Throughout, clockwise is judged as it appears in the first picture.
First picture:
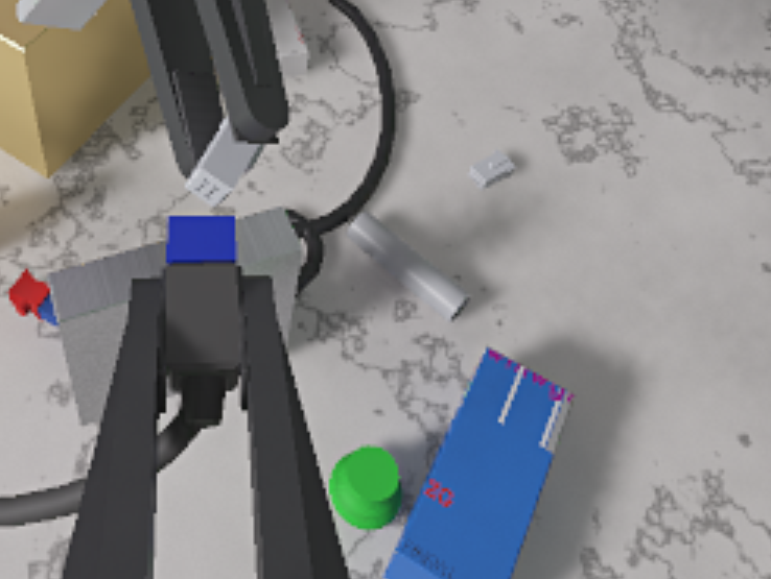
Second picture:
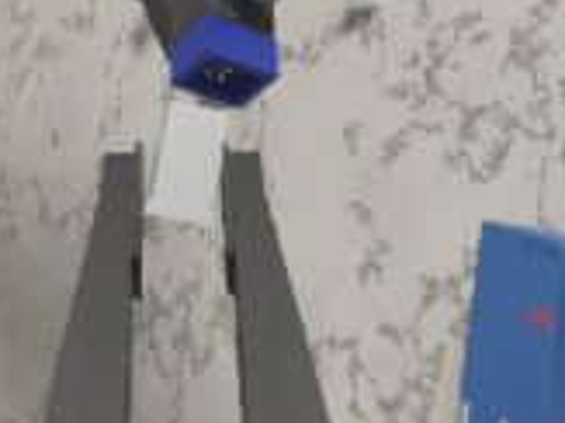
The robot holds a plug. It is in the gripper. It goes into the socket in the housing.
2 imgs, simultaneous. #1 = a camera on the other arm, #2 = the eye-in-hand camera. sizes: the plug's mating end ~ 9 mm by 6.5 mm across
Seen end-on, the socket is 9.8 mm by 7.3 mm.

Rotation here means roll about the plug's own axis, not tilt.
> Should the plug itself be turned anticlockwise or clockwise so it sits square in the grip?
Clockwise
